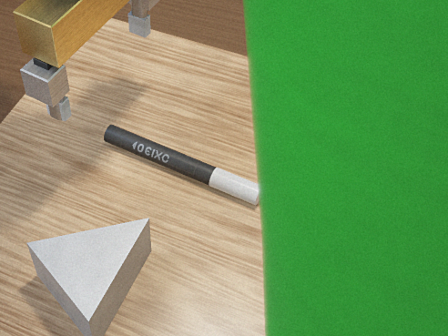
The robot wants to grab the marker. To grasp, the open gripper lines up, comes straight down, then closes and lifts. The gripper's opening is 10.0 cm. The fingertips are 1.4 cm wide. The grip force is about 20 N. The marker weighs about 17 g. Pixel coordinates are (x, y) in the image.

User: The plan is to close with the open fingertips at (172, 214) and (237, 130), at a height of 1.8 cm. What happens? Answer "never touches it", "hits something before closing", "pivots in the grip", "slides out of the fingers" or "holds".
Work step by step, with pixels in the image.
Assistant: Way in: clear.
Between the pads: nothing. They close 0.2 cm short of it.
Answer: never touches it
